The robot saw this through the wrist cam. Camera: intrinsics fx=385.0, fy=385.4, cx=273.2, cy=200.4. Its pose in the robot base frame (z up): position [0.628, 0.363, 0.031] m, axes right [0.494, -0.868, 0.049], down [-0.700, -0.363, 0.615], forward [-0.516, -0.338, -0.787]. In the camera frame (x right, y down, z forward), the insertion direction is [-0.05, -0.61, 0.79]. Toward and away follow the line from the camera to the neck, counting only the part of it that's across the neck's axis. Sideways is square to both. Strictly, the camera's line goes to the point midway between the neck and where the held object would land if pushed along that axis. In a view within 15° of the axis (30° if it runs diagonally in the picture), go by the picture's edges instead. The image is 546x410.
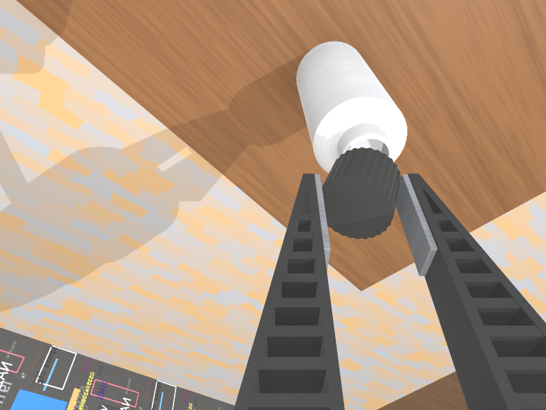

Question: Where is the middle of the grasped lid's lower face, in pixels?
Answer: (365, 178)
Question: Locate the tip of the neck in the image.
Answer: (367, 158)
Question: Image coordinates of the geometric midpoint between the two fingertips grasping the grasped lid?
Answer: (358, 187)
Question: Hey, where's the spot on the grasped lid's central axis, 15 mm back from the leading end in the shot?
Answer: (358, 197)
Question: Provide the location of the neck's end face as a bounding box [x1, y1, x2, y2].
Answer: [342, 135, 392, 178]
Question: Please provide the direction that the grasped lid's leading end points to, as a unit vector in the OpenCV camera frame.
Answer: [0.37, -0.57, 0.73]
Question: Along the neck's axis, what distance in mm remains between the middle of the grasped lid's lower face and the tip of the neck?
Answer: 16.2 mm
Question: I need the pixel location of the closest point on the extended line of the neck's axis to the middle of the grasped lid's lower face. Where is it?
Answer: (376, 177)
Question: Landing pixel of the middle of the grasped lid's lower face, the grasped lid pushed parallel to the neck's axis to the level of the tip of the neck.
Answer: (357, 158)
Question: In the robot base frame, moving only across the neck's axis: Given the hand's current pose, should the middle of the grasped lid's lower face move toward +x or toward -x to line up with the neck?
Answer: +x
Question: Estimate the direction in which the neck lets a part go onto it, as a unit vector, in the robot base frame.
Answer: [0.00, 0.00, -1.00]
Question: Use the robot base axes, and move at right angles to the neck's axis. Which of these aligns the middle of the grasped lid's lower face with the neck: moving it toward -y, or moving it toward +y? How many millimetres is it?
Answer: 4.2 mm -y
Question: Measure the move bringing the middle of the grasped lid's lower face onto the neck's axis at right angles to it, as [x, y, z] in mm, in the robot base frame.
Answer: [2.6, -4.2, 0.0]
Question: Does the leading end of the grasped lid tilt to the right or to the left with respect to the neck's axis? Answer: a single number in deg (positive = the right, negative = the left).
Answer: 21.7
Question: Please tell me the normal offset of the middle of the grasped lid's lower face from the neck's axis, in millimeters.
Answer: 4.9
